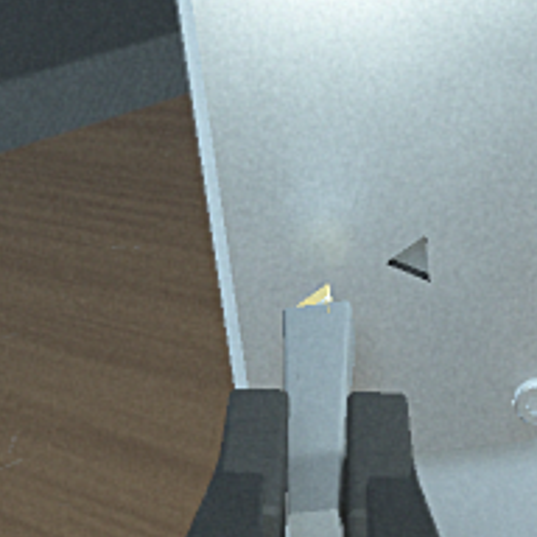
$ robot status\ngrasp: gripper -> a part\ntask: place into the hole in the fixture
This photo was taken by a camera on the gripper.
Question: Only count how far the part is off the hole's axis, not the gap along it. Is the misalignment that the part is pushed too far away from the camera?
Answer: Yes
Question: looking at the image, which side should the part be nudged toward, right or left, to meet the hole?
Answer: right
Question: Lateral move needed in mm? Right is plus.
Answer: 11.6 mm
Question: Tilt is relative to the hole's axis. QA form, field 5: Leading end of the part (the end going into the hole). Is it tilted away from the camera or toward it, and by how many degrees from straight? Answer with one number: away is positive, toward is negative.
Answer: -1.7°
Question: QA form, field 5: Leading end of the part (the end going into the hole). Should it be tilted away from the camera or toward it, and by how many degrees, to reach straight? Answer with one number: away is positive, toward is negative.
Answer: 1.7°
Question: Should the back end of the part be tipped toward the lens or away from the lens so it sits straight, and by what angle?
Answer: Toward the lens, 1.7°
